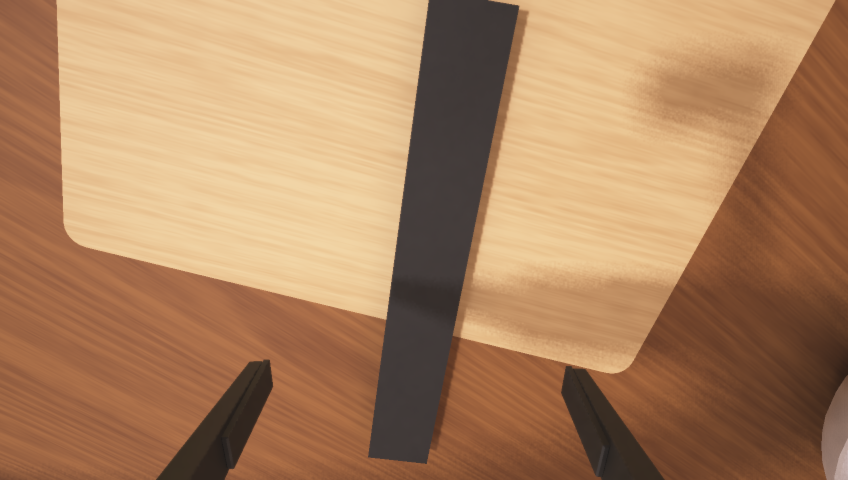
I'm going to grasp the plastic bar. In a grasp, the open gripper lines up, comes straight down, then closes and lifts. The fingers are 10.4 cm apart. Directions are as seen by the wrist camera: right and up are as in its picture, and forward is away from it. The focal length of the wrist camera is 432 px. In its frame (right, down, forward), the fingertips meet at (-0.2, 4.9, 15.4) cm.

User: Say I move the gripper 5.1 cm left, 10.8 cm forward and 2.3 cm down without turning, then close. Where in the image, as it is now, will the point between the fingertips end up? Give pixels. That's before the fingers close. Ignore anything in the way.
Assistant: (336, 358)

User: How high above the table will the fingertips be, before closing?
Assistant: 0.4 cm

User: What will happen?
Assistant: A finger hits the plastic bar on the way in.

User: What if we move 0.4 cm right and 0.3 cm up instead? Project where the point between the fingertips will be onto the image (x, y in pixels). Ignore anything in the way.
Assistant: (430, 366)

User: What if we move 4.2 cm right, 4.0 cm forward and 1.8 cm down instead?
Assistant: (511, 387)

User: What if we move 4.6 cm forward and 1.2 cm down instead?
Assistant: (419, 369)

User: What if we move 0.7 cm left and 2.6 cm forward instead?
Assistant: (401, 356)
